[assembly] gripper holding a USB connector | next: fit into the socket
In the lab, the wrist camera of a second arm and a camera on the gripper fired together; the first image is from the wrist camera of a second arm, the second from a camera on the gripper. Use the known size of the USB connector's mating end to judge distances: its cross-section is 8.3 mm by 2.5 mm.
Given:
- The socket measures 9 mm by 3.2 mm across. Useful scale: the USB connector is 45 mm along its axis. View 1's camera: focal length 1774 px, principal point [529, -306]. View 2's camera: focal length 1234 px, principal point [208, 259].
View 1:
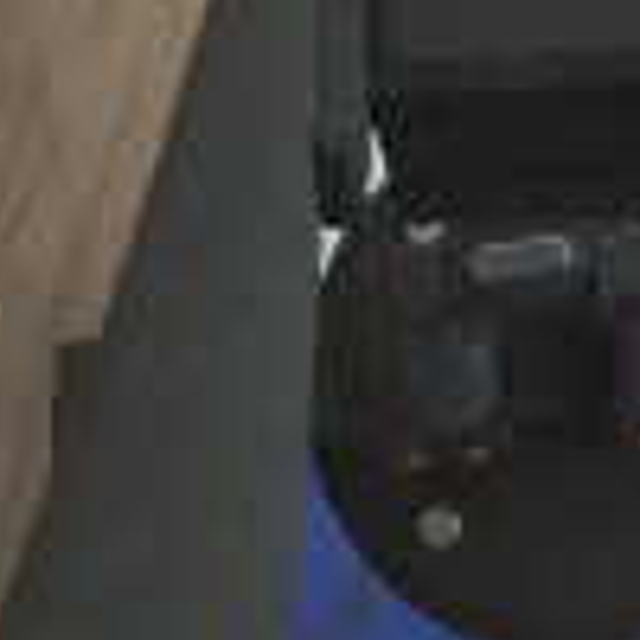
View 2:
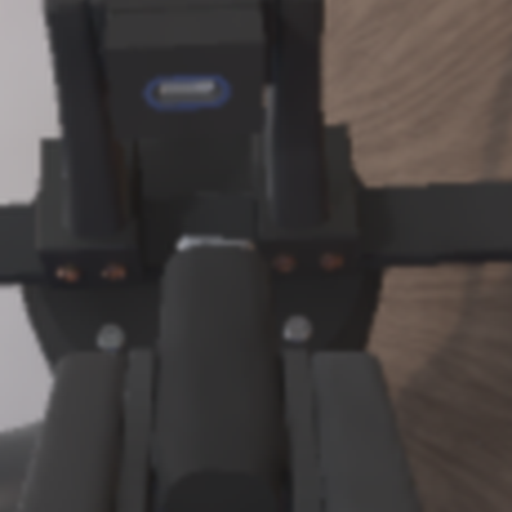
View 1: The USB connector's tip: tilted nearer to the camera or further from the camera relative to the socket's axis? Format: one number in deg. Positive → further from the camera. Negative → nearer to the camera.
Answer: -15.5
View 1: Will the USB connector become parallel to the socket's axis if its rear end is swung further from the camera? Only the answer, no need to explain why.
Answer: no
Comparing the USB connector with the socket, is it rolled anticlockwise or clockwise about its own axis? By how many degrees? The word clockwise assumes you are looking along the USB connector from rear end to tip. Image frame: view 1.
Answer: 5.5° clockwise
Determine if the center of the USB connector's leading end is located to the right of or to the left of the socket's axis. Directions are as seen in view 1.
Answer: left
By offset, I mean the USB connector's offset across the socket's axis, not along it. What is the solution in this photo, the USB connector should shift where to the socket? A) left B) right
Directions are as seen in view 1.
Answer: B
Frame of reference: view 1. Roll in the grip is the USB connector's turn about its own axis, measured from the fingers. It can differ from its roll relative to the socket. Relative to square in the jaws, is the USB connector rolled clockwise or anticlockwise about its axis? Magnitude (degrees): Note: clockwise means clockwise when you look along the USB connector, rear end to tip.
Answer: 3.6° clockwise
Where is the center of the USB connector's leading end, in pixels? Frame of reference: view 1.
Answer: [520, 258]
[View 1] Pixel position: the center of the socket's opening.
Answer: [546, 117]
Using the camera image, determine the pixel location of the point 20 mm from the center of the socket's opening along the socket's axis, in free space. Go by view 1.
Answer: [551, 213]
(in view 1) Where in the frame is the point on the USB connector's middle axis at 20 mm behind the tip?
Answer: [528, 262]
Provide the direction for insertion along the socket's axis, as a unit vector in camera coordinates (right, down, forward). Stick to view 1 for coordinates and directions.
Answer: [-0.03, -0.56, -0.83]
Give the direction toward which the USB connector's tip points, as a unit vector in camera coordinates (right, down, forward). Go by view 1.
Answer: [-0.03, -0.32, -0.95]
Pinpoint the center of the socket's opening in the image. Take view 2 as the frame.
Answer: [187, 92]
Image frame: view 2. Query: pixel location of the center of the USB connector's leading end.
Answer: [216, 248]
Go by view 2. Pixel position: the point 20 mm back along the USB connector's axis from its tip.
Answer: [218, 341]
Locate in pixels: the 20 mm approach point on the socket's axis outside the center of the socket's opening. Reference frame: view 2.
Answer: [190, 191]
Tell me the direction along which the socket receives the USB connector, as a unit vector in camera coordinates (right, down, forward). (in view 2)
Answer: [-0.03, -0.66, 0.75]
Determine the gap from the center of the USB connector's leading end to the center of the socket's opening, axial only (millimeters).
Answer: 29.6
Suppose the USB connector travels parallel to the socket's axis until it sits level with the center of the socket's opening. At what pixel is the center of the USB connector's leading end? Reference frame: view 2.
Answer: [208, 93]
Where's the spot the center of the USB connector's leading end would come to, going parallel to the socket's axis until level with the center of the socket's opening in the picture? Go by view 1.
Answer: [506, 125]
